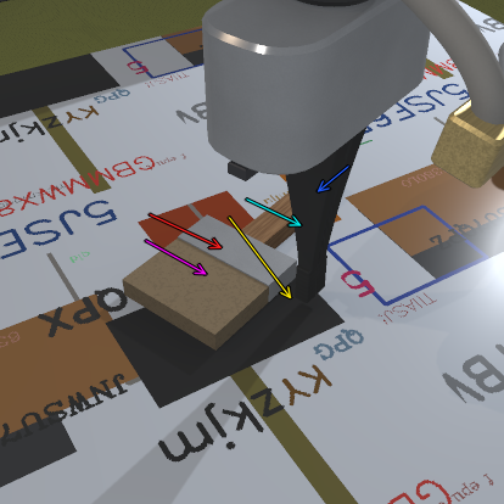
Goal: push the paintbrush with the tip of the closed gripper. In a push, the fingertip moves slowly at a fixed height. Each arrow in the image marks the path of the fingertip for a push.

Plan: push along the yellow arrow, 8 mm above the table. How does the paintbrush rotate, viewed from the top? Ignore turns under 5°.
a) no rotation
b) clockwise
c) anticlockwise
b

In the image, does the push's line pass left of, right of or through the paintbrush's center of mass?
Right of it

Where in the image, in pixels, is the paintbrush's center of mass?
[238, 255]

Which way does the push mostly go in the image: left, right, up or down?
down

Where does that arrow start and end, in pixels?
From [229, 217] to [290, 297]
